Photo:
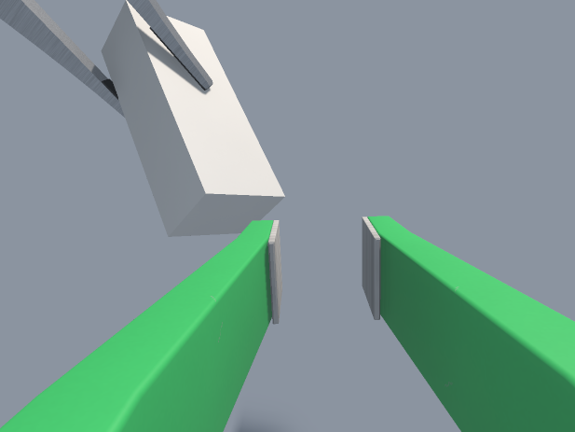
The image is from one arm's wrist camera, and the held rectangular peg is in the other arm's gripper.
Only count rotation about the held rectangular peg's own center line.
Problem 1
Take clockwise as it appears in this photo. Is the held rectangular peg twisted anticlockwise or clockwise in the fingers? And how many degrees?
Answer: 13 deg anticlockwise
